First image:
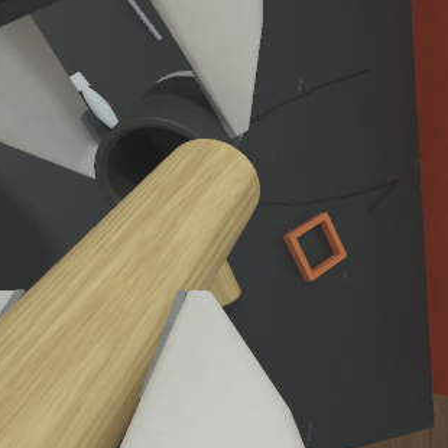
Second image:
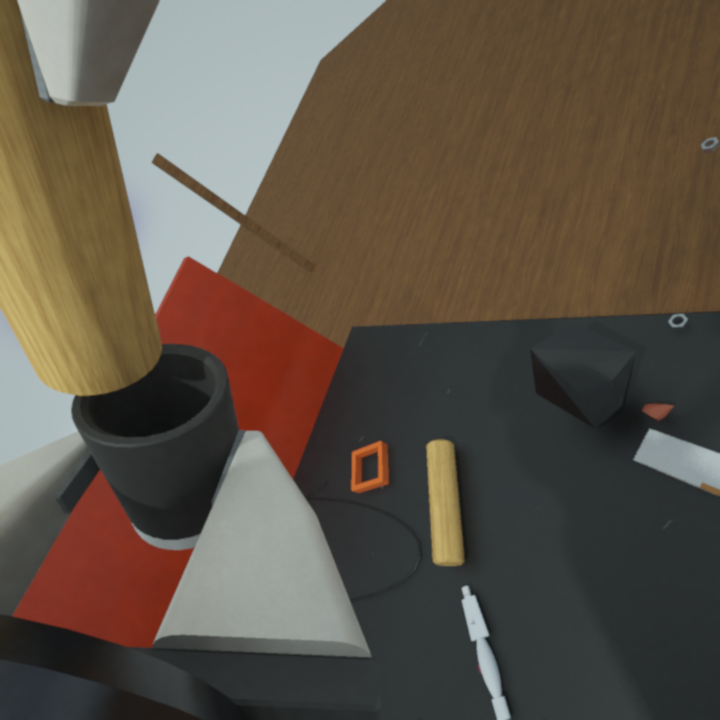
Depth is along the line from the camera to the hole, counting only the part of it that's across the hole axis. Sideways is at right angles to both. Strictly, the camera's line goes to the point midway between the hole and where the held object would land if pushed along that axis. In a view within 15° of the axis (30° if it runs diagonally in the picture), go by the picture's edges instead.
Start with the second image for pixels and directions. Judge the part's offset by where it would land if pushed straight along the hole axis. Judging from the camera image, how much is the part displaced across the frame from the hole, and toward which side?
6.6 mm toward the left
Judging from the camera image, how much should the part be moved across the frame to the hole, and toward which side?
6.6 mm toward the right
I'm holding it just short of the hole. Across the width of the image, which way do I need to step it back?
To the right.
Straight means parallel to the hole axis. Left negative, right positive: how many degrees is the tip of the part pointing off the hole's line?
-2.7°
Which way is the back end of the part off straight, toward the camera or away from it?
Toward the camera, by 7.0°.
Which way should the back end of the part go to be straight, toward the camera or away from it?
Away from the camera, by 7.0°.
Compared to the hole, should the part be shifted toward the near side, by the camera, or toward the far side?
Toward the near side, 12.5 mm.
